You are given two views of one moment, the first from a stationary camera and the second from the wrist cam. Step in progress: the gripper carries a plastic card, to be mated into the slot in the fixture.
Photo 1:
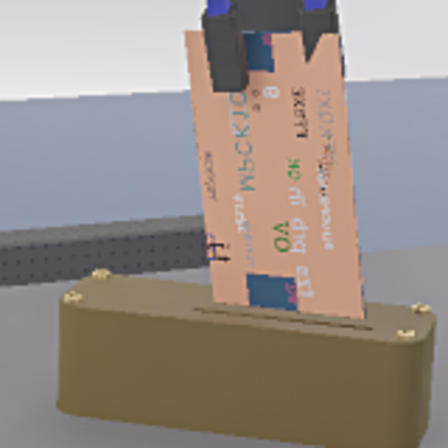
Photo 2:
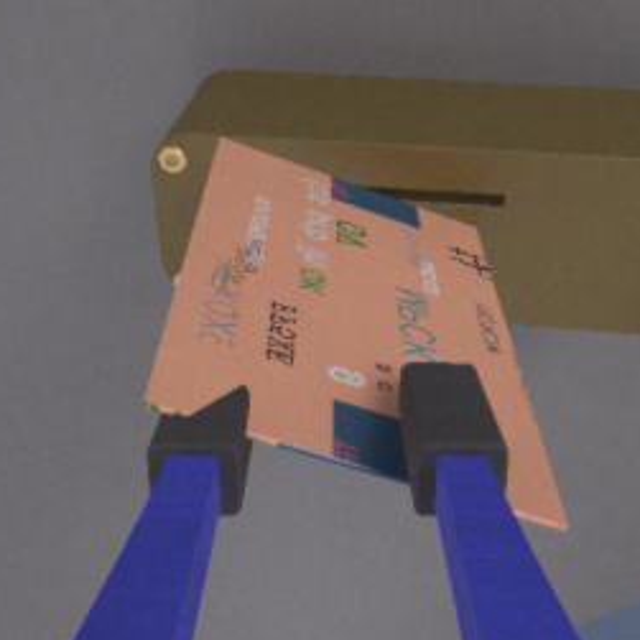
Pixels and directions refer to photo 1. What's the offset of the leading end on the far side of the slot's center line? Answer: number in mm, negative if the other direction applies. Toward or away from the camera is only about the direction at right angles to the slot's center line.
-4.2
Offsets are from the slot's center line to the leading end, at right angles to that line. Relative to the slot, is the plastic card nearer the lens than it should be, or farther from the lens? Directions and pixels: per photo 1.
Nearer
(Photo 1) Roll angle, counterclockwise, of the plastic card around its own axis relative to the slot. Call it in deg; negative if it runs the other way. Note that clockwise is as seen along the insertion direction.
-21
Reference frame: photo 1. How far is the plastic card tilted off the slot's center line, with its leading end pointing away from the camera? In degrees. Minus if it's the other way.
3
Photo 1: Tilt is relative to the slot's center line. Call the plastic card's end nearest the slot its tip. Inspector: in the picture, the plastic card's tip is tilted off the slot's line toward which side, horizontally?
Right
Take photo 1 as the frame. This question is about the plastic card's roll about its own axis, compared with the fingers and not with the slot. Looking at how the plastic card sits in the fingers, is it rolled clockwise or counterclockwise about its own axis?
clockwise
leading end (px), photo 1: (288, 310)
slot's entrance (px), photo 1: (281, 318)
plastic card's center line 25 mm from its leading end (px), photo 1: (280, 231)
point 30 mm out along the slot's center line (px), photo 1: (287, 223)
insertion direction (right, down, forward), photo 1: [-0.04, 0.96, 0.26]
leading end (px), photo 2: (350, 185)
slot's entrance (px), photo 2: (365, 193)
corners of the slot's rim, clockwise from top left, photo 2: (230, 179), (504, 196), (503, 207), (231, 190)
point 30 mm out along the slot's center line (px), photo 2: (347, 272)
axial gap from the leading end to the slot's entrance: 4.1 mm
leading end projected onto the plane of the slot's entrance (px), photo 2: (353, 175)
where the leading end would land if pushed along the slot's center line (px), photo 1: (287, 323)
